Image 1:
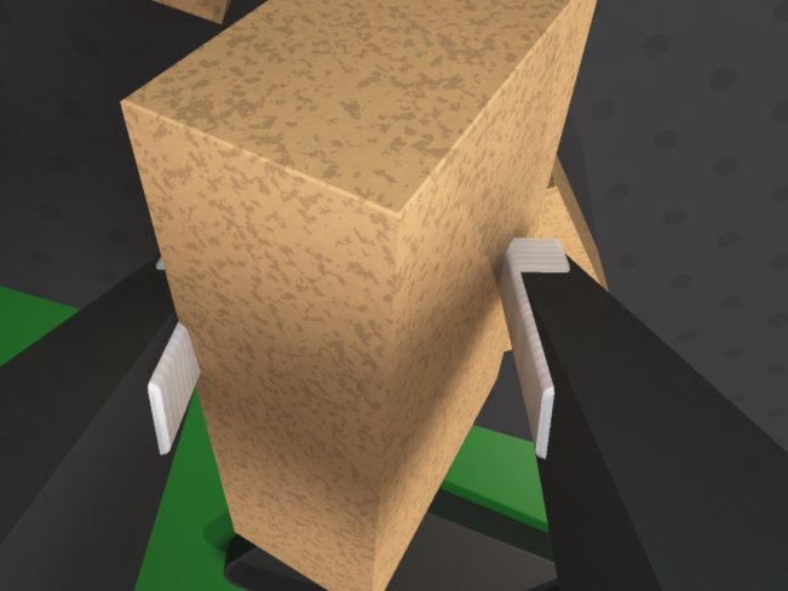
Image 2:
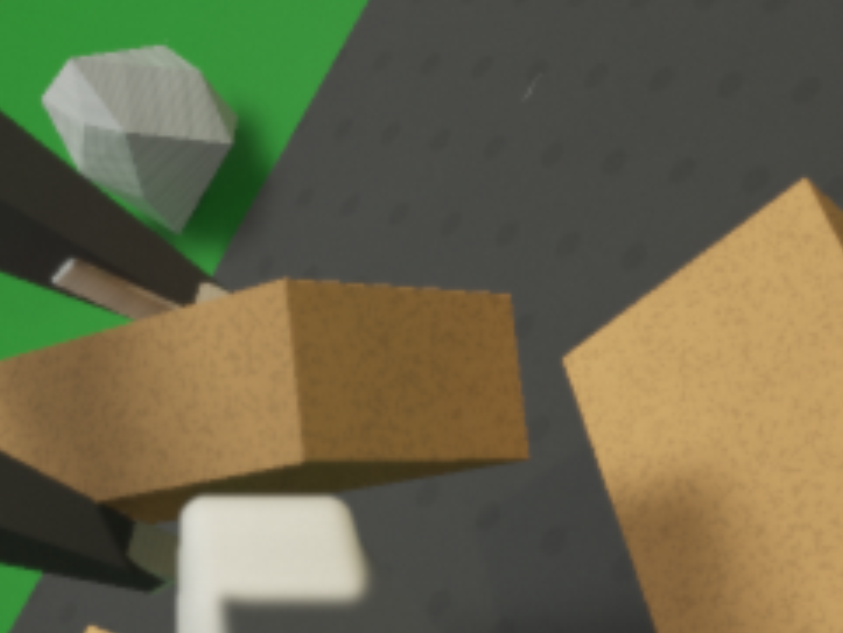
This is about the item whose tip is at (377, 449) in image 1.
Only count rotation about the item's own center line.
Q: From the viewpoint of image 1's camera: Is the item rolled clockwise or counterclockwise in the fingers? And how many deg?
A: 28° clockwise
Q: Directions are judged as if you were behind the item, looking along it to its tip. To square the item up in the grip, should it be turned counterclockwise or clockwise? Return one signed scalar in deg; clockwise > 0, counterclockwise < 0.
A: -28
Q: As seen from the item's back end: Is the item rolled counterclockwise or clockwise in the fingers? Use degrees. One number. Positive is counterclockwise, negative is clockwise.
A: -28
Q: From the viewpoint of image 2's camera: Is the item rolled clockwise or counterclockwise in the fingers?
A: counterclockwise
